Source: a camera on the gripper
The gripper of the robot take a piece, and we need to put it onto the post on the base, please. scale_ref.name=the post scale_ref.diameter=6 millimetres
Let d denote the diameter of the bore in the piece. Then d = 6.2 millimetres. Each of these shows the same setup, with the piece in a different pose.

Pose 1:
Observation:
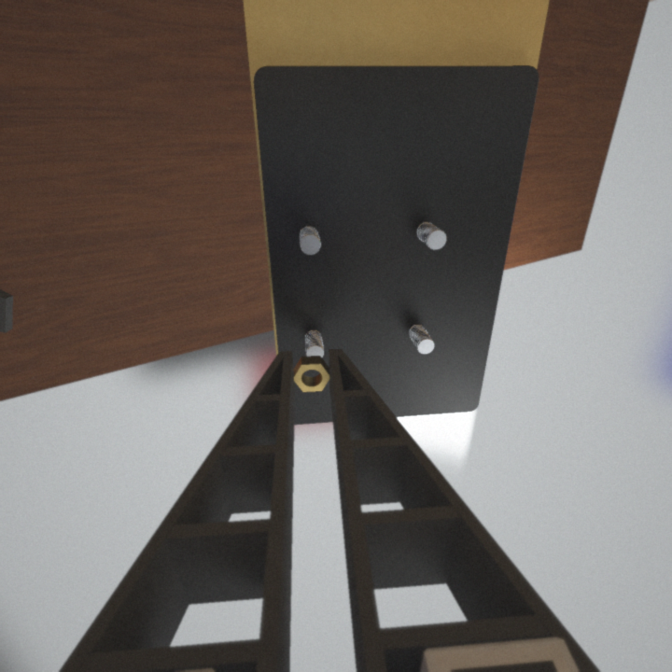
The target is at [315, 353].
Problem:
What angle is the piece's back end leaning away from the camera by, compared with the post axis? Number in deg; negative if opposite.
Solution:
2
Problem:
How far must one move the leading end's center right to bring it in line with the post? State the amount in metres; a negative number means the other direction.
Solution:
0.0016
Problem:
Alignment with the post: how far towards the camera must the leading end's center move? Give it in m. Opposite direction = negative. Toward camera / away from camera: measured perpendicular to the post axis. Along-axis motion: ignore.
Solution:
0.0001
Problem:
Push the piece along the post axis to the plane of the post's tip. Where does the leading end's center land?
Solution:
[310, 354]
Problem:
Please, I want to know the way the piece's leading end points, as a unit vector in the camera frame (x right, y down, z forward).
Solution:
[-0.07, -0.50, 0.86]
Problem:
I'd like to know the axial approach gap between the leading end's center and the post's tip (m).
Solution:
0.0090

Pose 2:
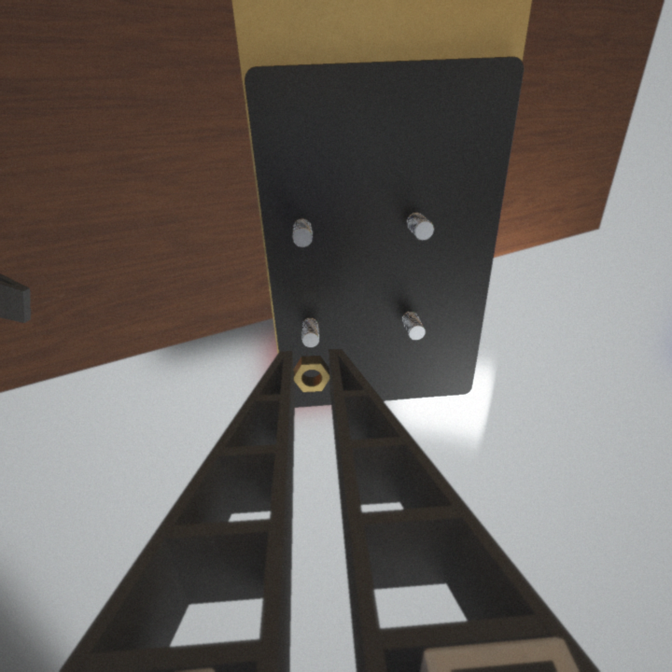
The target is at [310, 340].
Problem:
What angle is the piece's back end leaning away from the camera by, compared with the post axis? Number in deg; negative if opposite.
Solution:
0
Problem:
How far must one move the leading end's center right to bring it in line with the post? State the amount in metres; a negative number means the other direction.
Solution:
0.0001
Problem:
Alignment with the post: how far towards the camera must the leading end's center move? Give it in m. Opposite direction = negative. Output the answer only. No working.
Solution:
0.0000
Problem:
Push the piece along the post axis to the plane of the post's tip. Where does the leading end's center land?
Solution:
[310, 340]
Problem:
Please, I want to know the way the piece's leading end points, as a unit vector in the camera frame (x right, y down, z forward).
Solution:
[-0.07, -0.50, 0.86]
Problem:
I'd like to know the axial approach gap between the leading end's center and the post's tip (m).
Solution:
0.0174

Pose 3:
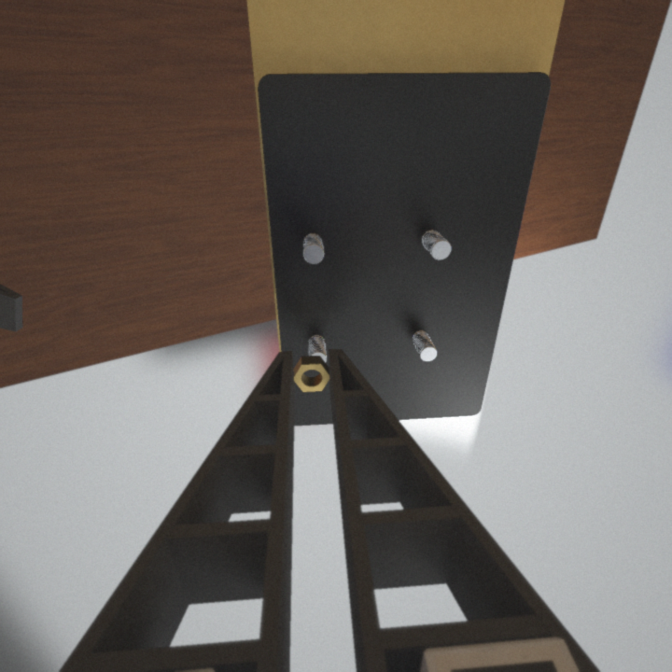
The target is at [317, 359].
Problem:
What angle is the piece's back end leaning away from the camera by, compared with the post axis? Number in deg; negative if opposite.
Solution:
0
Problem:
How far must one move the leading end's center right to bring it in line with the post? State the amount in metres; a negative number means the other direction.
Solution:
0.0022
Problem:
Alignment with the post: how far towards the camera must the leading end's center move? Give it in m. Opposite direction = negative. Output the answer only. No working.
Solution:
-0.0025
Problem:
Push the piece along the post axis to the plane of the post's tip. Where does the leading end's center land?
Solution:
[310, 353]
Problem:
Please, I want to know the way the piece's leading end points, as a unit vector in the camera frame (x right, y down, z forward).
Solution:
[-0.07, -0.50, 0.86]
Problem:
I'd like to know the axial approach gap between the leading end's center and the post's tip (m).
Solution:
0.0088

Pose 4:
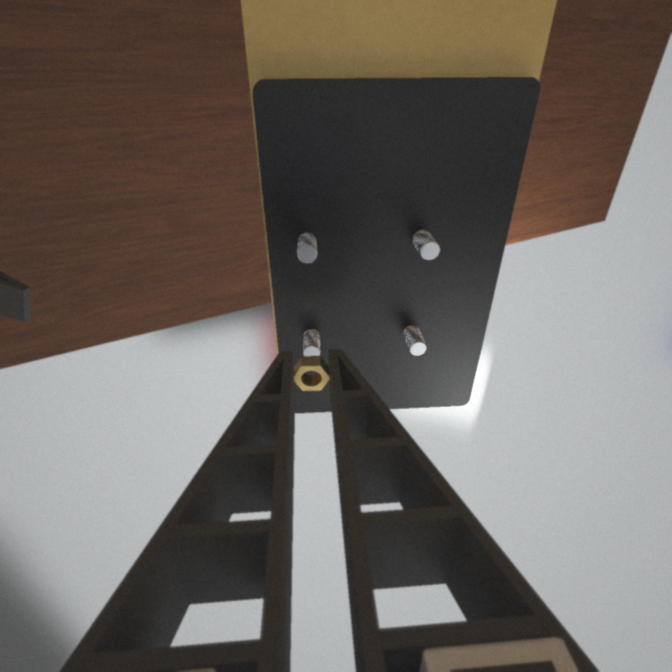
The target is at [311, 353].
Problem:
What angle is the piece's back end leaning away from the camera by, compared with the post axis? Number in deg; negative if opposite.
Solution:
4
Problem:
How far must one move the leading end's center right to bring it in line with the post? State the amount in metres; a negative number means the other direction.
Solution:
0.0001
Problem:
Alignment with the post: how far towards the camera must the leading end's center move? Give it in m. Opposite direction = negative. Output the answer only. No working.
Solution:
-0.0050
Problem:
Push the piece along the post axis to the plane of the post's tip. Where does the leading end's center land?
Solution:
[311, 340]
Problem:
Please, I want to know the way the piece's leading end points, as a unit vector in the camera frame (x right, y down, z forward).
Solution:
[-0.04, -0.60, 0.80]
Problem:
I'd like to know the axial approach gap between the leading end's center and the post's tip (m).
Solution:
0.0150

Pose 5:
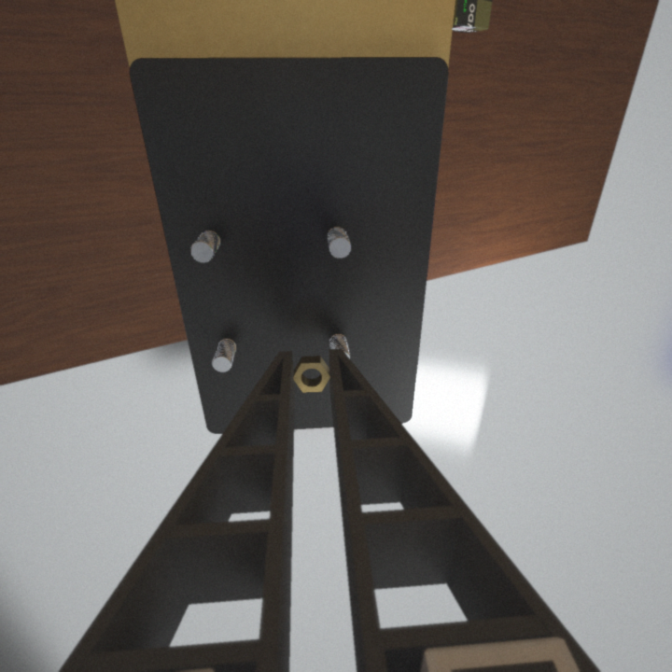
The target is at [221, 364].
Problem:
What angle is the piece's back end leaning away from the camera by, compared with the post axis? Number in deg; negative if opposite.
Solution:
-5
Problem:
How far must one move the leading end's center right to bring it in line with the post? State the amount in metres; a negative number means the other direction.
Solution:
-0.0272
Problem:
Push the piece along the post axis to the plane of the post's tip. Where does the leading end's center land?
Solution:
[311, 362]
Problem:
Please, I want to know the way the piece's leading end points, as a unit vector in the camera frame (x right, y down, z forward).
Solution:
[-0.05, -0.40, 0.91]
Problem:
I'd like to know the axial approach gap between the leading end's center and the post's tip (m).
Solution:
0.0039

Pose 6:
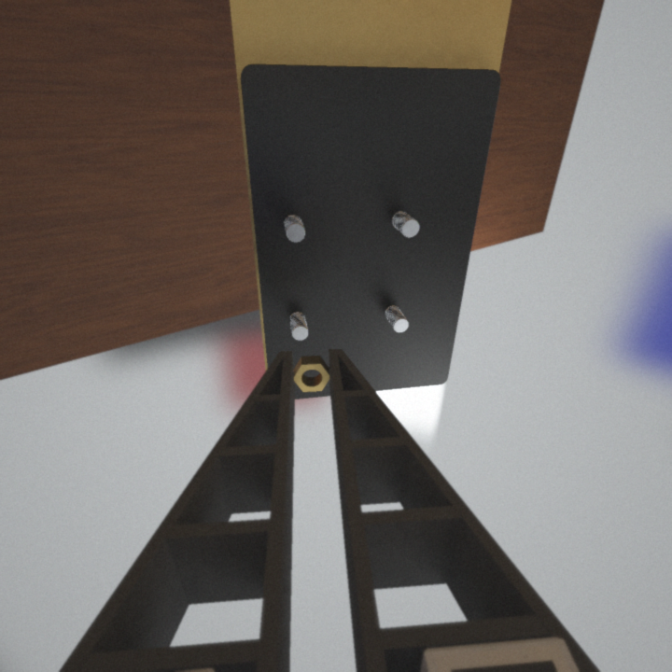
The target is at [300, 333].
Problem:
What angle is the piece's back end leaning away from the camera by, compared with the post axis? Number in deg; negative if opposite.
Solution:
-2
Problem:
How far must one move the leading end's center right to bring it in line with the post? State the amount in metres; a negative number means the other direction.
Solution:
-0.0013
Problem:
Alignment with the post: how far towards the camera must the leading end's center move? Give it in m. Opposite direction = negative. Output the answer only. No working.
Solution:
0.0002
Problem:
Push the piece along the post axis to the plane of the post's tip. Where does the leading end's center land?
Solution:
[303, 333]
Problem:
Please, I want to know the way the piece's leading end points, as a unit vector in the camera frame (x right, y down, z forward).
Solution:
[-0.08, -0.49, 0.87]
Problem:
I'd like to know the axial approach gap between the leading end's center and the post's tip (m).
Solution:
0.0223

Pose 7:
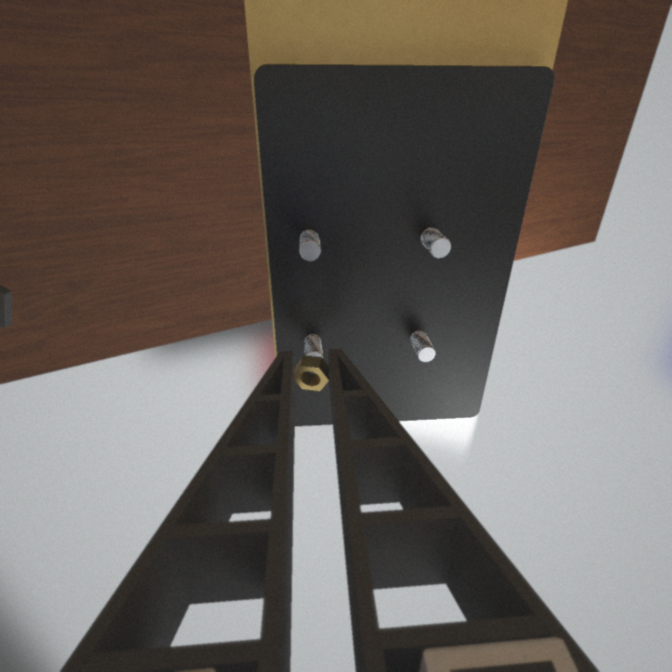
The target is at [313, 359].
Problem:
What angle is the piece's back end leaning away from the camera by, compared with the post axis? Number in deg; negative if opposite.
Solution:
10
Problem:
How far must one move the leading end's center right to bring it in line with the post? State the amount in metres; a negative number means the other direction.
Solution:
0.0001
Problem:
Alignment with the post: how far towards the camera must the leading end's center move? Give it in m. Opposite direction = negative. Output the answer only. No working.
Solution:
-0.0012
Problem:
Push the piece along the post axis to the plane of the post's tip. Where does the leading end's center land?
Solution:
[313, 356]
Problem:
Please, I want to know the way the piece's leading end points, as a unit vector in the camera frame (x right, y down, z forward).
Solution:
[0.16, -0.64, 0.76]
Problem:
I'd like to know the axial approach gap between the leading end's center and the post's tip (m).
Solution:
0.0063

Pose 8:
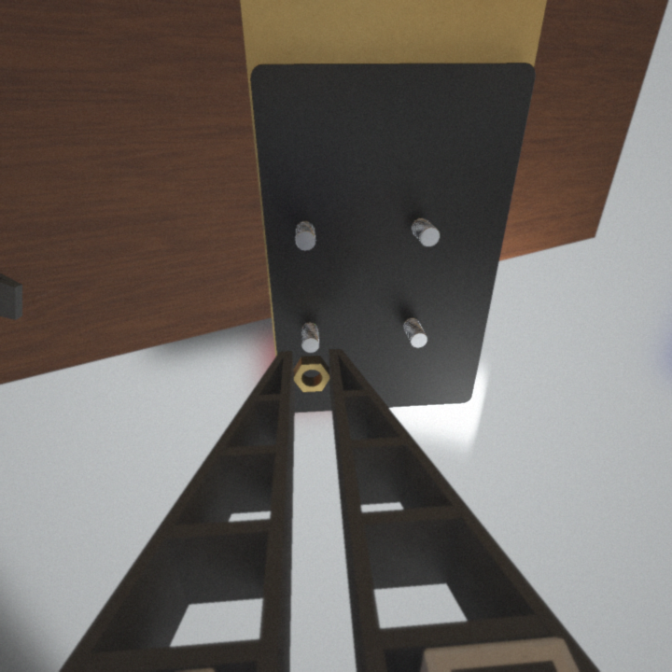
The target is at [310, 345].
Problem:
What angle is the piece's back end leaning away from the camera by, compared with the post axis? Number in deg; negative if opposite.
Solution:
0
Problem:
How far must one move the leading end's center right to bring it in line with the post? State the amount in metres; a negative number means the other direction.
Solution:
0.0000
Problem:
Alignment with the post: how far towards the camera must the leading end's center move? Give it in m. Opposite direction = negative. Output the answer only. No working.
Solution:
0.0000
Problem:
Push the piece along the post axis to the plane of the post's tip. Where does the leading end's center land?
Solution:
[310, 345]
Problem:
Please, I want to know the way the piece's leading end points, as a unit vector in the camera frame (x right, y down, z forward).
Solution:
[-0.07, -0.50, 0.86]
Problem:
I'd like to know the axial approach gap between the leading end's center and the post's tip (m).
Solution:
0.0140
